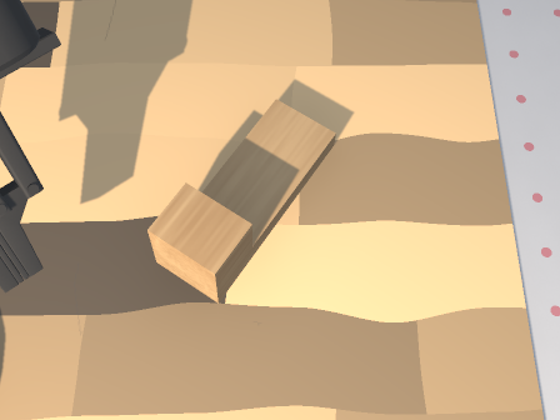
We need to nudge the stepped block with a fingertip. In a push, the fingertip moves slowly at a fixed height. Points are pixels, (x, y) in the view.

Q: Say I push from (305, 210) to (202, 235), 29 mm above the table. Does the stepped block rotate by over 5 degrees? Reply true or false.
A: true
